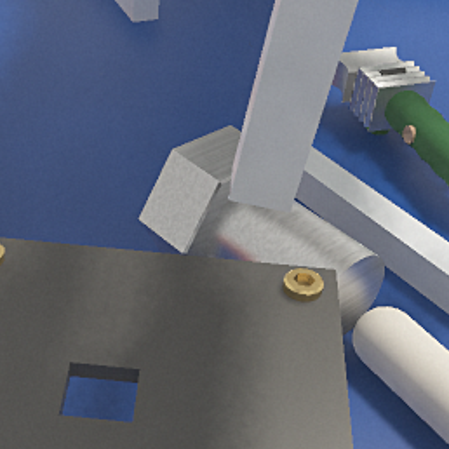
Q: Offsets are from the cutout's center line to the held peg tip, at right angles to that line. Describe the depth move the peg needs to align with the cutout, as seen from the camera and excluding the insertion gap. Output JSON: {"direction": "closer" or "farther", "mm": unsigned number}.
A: {"direction": "closer", "mm": 24.4}
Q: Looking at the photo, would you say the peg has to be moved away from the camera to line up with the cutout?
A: No
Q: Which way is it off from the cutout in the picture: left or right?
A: Right
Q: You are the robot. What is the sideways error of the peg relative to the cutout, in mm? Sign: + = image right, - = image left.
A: +19.1 mm
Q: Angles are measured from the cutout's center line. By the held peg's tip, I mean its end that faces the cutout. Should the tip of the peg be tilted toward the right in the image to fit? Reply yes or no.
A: yes
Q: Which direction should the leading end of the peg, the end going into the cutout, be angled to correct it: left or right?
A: right
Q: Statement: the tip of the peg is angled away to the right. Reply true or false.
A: false
